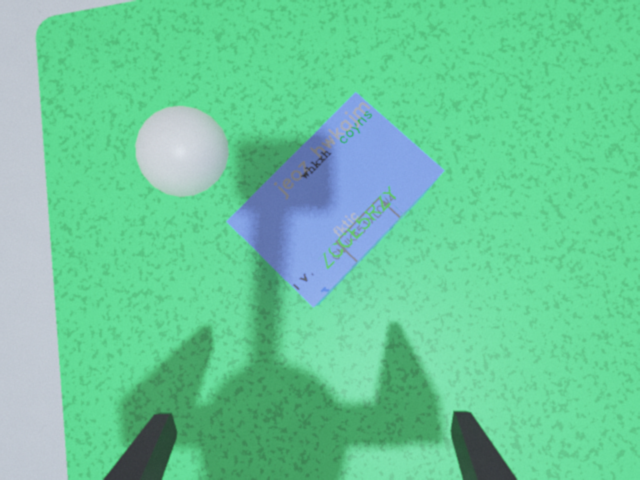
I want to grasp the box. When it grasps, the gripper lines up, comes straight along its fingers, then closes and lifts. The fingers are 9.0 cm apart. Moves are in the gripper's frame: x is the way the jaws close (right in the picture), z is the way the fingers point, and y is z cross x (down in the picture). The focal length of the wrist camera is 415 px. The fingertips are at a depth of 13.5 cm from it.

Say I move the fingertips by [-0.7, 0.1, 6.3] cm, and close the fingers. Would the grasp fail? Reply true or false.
true
